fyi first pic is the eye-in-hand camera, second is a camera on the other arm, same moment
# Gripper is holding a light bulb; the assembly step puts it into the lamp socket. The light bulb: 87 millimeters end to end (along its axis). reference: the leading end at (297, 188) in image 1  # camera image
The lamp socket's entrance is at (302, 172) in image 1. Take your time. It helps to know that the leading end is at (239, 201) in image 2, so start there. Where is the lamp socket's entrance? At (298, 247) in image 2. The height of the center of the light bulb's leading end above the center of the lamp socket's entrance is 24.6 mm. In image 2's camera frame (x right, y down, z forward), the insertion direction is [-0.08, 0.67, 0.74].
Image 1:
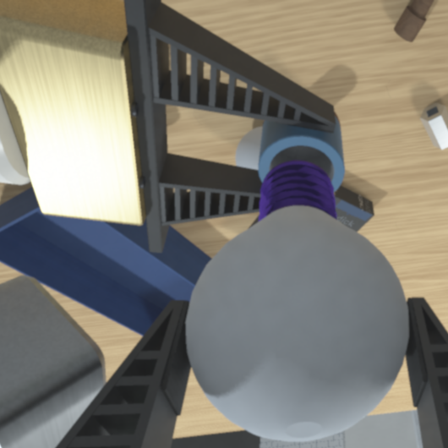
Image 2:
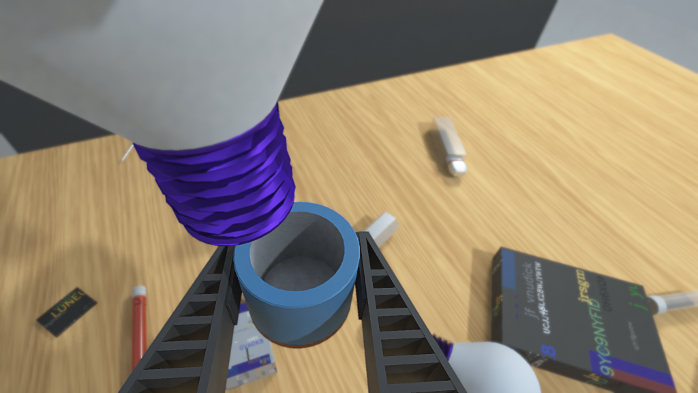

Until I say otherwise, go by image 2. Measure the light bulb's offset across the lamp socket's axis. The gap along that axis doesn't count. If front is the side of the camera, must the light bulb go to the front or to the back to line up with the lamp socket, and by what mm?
To the back, 1.5 mm.
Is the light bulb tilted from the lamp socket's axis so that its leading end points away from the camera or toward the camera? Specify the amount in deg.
Toward, 1 degree
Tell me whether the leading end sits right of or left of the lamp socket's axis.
Left
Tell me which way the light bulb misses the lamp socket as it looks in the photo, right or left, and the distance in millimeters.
Left, 12.5 millimeters
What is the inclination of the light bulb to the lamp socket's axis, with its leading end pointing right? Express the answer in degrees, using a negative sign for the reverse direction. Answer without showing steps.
5
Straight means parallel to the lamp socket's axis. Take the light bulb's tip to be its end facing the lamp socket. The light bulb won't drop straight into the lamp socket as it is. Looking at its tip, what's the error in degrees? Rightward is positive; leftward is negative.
+5°
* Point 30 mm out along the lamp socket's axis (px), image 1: (301, 223)
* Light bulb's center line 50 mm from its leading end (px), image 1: (300, 297)
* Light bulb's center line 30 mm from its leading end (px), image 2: (192, 78)
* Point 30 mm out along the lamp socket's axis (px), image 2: (293, 172)
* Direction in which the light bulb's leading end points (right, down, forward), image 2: [0.02, 0.67, 0.74]
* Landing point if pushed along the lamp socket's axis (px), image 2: (253, 260)
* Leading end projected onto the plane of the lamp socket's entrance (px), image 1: (298, 147)
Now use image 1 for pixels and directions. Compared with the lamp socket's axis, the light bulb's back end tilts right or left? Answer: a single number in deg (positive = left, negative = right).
-1
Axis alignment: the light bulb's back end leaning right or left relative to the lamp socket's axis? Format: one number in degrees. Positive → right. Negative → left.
1
